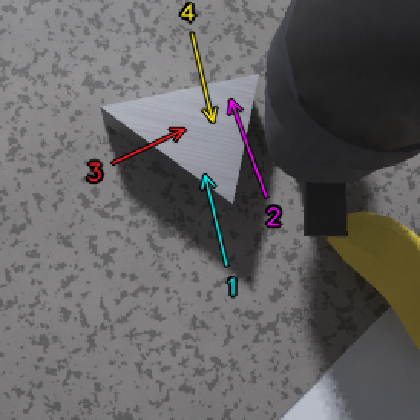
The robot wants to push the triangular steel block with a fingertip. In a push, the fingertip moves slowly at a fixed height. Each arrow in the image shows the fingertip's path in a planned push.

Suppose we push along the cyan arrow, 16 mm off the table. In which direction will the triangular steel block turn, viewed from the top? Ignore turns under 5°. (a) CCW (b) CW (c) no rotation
a
